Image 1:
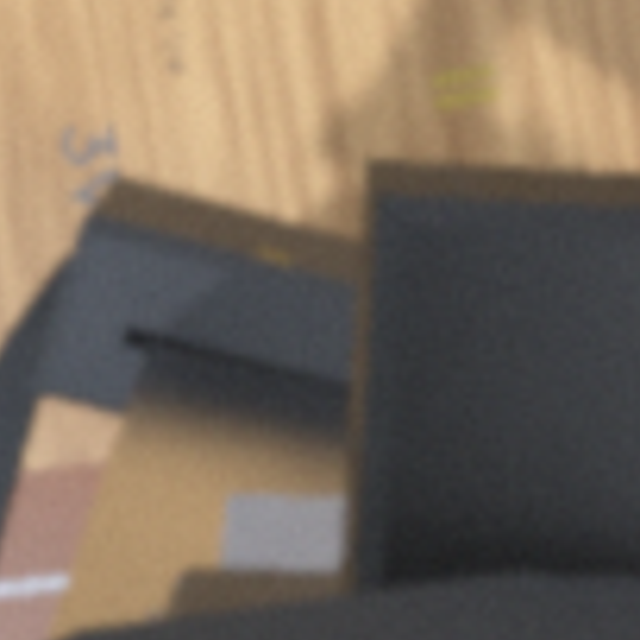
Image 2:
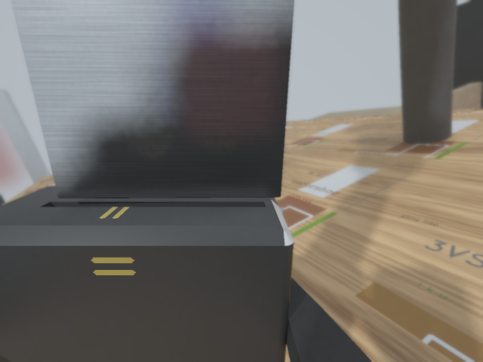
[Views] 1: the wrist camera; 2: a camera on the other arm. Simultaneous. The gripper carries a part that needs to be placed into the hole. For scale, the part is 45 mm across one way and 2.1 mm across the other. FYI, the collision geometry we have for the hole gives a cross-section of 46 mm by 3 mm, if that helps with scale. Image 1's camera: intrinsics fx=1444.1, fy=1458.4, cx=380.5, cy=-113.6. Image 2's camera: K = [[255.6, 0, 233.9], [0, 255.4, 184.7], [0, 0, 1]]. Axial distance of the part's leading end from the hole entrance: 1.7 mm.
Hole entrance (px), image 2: (155, 204)
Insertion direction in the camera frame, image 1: [-0.06, 0.04, 1.00]
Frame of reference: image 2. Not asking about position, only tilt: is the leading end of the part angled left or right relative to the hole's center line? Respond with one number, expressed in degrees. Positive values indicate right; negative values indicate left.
1
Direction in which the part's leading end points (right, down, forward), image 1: [-0.05, 0.00, 1.00]
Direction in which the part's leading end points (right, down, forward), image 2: [0.00, 0.94, 0.33]
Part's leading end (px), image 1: (293, 383)
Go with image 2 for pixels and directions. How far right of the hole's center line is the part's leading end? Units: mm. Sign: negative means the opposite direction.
3
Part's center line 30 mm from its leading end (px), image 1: (290, 463)
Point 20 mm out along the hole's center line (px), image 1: (267, 416)
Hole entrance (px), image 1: (270, 374)
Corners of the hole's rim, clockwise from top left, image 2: (39, 206), (49, 201), (264, 201), (265, 206)
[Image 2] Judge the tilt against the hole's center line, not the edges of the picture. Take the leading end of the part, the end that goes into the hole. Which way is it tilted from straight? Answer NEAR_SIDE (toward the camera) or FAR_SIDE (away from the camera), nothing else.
FAR_SIDE
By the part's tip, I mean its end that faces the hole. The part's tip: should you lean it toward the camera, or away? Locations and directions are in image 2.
toward
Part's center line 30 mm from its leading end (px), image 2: (158, 31)
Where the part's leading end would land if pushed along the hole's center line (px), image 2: (172, 204)
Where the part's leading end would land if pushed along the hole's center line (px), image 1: (293, 380)
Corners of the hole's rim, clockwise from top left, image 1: (126, 325), (417, 403), (412, 423), (120, 344)
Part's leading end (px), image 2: (171, 196)
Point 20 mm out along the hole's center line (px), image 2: (145, 103)
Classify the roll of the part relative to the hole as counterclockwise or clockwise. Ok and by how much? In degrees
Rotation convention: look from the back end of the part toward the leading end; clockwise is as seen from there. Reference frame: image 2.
Counterclockwise, 1°
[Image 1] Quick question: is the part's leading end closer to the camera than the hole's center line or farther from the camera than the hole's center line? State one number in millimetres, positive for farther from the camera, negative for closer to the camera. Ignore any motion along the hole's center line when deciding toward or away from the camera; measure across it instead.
1
